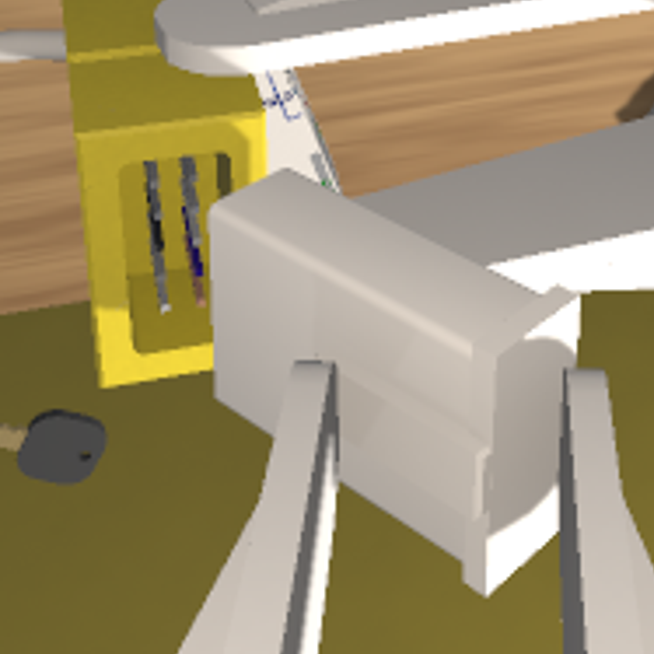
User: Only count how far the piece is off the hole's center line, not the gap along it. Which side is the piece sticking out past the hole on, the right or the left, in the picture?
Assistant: right
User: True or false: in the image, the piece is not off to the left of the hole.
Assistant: True
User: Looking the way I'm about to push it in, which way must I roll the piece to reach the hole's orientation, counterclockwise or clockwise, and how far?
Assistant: Counterclockwise, 2°.
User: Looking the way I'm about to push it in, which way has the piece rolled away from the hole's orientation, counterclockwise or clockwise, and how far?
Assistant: Clockwise, 2°.
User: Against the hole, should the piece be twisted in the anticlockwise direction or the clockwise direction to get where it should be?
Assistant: anticlockwise
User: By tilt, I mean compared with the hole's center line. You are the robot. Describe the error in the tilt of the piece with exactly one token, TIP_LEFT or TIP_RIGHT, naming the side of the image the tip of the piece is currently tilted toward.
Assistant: TIP_LEFT
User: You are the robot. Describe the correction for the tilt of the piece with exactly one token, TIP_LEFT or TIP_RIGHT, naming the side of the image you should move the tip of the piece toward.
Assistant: TIP_RIGHT
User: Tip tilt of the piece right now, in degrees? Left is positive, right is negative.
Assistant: +33°
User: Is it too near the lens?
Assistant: No
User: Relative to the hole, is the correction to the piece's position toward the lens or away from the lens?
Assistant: Toward the lens
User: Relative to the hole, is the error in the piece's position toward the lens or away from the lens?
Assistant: Away from the lens
